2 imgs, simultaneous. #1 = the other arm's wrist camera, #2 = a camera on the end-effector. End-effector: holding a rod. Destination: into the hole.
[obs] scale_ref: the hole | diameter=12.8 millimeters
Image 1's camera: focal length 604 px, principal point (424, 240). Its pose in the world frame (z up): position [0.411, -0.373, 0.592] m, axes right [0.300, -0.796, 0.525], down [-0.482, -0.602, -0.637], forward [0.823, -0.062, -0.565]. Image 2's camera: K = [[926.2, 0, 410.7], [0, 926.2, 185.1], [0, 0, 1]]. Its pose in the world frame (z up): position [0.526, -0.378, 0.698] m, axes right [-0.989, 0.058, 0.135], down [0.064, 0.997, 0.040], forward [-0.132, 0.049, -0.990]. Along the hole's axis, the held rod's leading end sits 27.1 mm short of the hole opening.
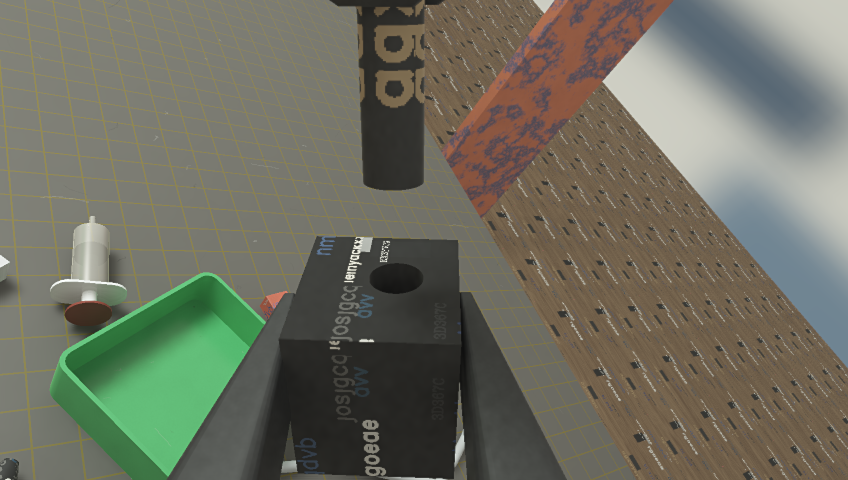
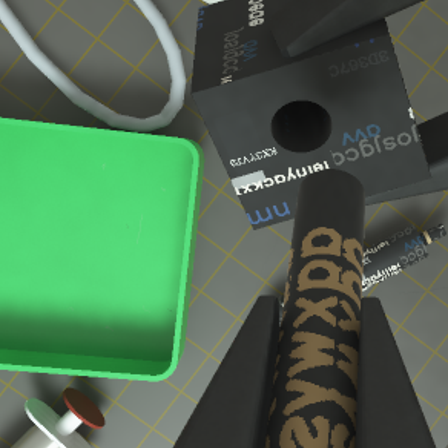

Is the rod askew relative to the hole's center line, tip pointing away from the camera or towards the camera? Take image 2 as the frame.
Towards
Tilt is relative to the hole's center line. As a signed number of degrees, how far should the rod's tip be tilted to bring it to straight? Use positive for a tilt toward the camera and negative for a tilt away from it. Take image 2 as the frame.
-2°
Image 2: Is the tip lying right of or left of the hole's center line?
Right
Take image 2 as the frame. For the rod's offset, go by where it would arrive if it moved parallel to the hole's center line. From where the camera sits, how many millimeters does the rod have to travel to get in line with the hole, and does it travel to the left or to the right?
4.4 mm, to the left
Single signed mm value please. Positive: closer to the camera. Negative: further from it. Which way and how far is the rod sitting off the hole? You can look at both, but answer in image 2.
1.0
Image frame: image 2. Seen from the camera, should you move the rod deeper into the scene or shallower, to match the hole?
Deeper
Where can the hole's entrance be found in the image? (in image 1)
(396, 277)
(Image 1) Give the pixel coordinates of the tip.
(393, 181)
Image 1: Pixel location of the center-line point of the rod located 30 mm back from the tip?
(391, 27)
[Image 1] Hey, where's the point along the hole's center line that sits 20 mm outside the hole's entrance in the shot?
(395, 202)
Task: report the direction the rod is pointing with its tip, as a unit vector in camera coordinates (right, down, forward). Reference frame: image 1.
[0.00, 0.92, 0.39]
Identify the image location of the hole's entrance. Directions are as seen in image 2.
(301, 127)
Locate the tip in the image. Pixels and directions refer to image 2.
(331, 195)
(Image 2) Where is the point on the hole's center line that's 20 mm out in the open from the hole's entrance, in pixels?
(306, 181)
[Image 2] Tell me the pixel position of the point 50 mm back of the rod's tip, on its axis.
(313, 413)
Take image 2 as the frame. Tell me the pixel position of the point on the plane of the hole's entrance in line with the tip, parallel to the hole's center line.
(321, 120)
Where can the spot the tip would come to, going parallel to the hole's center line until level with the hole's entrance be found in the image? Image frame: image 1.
(395, 288)
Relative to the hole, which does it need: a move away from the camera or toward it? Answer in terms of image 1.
away
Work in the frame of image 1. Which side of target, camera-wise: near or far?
Near.
